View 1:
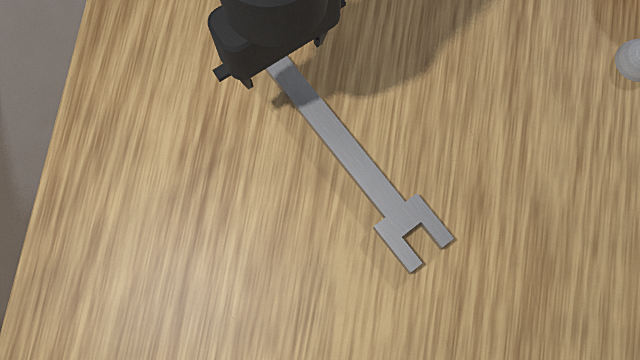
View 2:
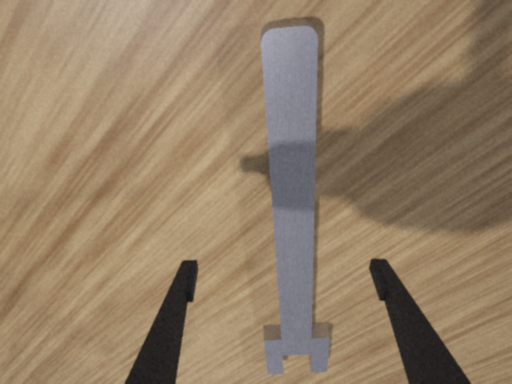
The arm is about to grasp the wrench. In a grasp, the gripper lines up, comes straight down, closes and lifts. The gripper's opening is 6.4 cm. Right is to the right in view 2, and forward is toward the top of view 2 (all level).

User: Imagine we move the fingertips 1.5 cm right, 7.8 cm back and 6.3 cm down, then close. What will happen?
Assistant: It's held firmly, and lifts cleanly.
